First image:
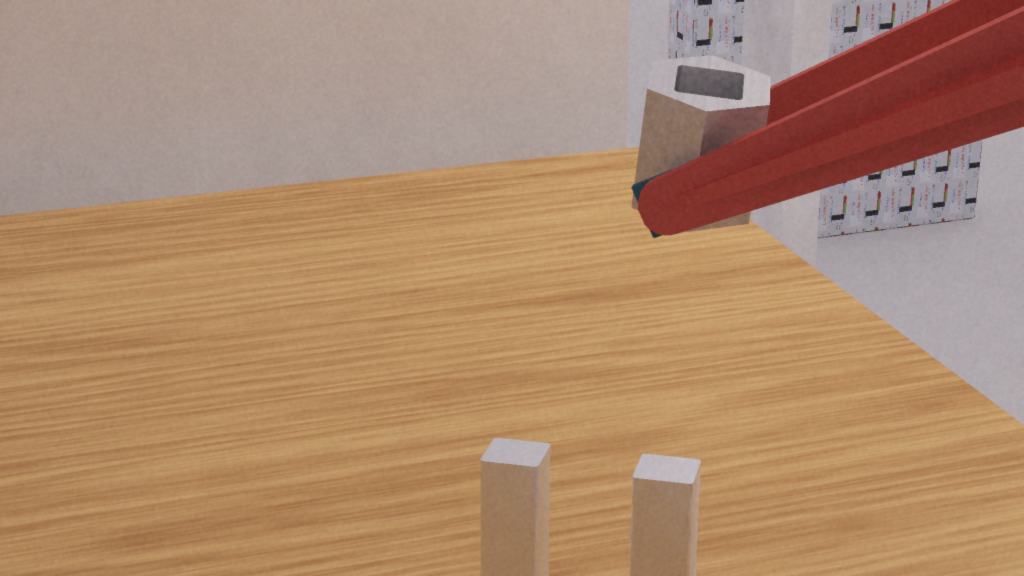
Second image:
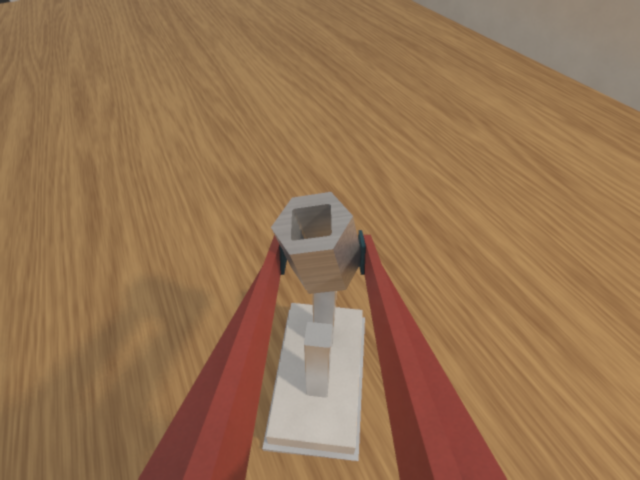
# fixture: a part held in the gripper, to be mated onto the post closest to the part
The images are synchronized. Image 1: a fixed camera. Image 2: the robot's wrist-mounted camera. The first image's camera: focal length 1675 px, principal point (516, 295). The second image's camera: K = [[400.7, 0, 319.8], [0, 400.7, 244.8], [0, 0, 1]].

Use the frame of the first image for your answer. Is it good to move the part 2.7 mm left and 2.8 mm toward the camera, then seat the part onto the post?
No. Swing the part's rear end 6° left and 13° away from the camera, pivoting on its leading end. Twist it 6° clockwise, as seen from its rear end. Then make that move, and slide it straight on.
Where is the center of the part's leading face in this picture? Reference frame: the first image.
(691, 201)
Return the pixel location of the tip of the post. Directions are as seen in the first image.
(667, 468)
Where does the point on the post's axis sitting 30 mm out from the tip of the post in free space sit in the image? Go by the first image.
(672, 334)
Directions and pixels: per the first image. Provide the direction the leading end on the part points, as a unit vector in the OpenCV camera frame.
[-0.08, 0.85, 0.52]
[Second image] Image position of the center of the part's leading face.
(326, 264)
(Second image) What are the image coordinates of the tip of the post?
(318, 334)
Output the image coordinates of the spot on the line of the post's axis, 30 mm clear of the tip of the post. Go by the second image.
(318, 299)
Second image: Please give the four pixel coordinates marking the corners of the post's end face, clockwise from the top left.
(307, 321), (332, 324), (330, 347), (303, 345)
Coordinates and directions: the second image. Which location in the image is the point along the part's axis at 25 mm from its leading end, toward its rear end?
(311, 223)
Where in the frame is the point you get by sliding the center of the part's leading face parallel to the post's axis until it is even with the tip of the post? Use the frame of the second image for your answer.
(324, 339)
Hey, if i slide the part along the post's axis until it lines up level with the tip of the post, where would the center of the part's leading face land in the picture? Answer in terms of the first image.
(680, 463)
